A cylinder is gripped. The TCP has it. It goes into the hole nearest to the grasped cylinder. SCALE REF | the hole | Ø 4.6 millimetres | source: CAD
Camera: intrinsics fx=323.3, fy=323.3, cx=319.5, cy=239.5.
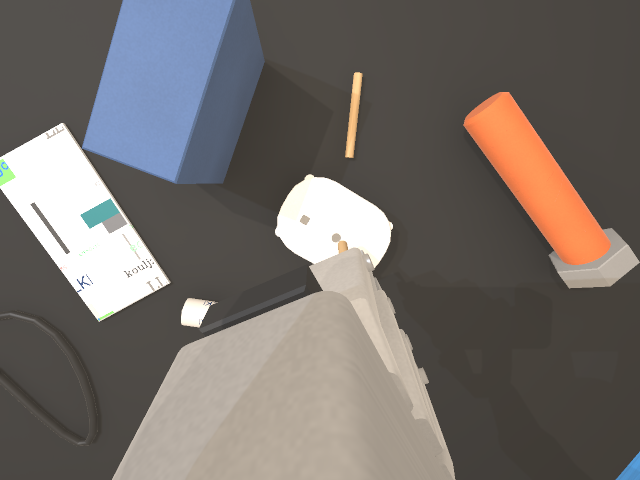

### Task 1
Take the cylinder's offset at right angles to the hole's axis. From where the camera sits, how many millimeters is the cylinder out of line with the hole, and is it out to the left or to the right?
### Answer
1.0 mm, to the right
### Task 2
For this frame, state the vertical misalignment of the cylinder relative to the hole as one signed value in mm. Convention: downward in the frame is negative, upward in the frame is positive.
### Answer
-0.8 mm
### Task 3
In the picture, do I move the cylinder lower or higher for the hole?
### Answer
Move it higher in the picture.
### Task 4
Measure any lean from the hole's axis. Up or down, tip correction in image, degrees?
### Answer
Down 16.1°
